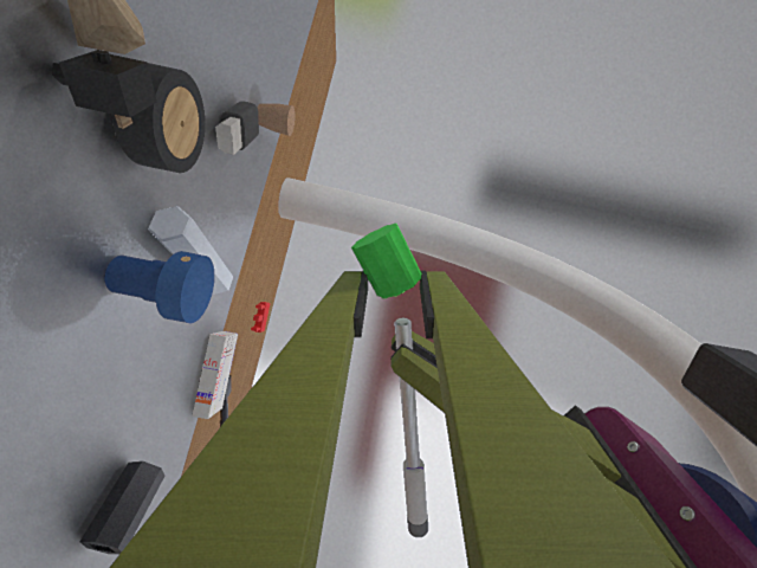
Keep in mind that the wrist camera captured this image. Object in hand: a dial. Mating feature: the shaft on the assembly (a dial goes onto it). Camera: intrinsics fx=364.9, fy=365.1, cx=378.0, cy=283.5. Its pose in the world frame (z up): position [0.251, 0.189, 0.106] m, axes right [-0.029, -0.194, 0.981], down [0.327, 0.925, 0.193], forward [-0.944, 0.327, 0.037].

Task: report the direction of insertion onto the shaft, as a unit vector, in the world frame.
[0.00, 0.96, 0.28]
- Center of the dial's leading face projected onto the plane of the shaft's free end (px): [402, 316]
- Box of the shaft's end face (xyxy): [396, 318, 408, 323]
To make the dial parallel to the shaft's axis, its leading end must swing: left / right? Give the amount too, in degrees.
Left, 21 degrees
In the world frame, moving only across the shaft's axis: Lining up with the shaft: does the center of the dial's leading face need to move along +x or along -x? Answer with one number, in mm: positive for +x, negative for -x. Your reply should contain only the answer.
4
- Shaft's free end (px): [402, 320]
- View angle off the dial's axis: 71 degrees
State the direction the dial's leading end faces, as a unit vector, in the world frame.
[-0.02, 0.79, 0.61]
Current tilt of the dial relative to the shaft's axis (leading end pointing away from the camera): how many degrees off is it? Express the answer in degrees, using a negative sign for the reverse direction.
1
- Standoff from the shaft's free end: 13 mm
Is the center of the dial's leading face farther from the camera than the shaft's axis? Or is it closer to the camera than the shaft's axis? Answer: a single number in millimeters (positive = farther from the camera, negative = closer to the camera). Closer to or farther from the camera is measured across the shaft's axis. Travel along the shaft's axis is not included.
4
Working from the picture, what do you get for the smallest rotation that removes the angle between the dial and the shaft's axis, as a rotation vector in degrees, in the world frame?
[-21, 0, -1]
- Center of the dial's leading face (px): [399, 285]
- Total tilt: 22 degrees
